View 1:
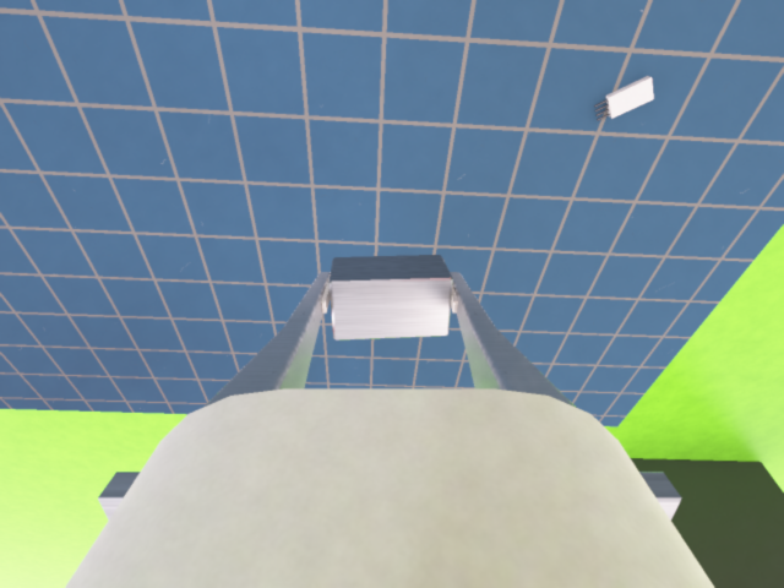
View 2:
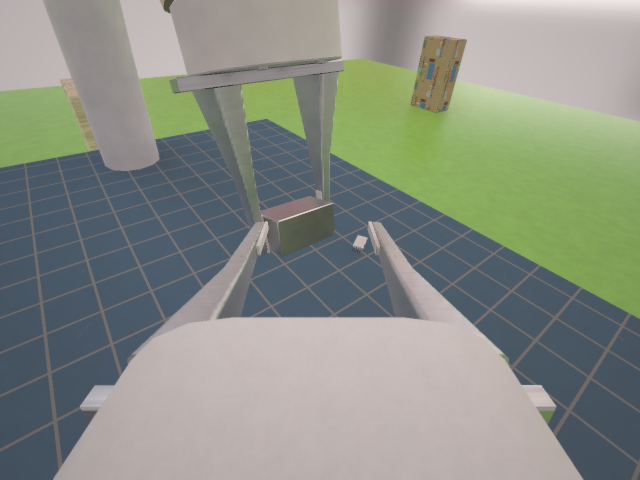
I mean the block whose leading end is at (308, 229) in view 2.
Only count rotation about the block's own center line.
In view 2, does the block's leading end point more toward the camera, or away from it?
toward

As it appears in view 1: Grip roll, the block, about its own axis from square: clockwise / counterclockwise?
counterclockwise
